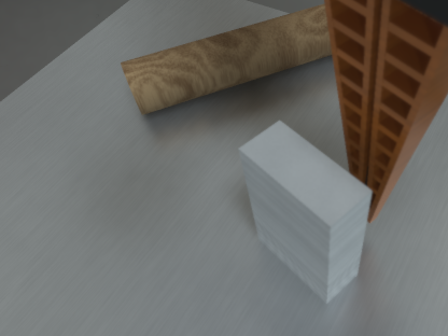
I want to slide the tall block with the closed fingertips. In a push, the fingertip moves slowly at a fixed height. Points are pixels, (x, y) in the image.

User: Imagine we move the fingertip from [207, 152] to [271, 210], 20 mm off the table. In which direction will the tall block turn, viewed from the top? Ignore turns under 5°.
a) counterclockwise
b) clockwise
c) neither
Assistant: c
